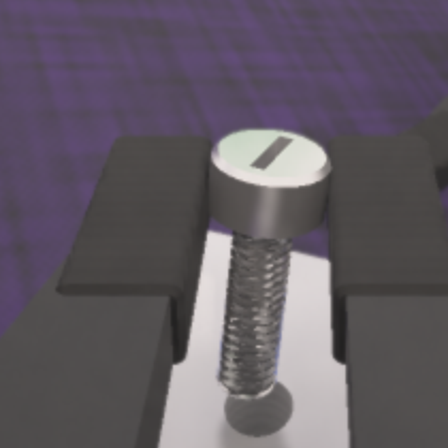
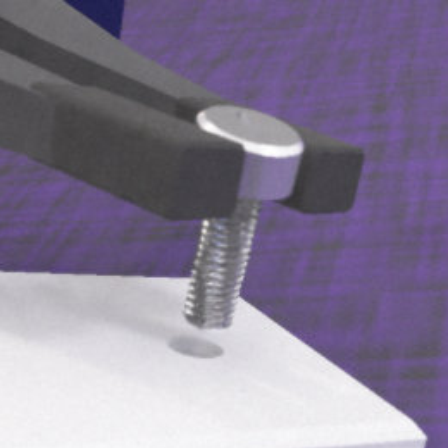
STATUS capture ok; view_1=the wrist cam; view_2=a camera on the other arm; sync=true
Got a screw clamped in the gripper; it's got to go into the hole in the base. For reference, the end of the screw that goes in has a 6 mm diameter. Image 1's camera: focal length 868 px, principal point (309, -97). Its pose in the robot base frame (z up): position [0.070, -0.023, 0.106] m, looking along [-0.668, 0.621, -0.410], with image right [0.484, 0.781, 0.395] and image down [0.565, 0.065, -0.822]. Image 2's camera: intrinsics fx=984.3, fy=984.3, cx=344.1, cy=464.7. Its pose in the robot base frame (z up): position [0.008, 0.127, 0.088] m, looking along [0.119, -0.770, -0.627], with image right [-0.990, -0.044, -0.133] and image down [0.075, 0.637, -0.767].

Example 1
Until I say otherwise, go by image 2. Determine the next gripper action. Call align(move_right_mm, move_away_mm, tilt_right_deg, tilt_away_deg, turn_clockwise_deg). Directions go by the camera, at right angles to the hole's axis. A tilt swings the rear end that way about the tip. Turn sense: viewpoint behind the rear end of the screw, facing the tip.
align(-0.8, -0.9, -3, 11, 0)
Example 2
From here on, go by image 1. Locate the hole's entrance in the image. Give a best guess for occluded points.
(258, 406)
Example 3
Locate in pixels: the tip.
(245, 380)
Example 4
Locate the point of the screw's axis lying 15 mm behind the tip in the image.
(262, 237)
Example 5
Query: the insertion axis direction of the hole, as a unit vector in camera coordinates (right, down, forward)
[0.00, 0.95, 0.30]
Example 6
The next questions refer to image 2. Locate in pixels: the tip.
(206, 320)
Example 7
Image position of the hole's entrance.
(195, 347)
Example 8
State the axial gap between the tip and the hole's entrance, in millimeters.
3.3
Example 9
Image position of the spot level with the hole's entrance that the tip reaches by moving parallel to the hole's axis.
(202, 345)
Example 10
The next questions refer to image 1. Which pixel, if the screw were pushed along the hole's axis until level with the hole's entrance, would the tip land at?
(246, 405)
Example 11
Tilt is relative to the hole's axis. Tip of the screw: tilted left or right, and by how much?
Left by 7°
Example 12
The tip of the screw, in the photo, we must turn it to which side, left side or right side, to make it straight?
right
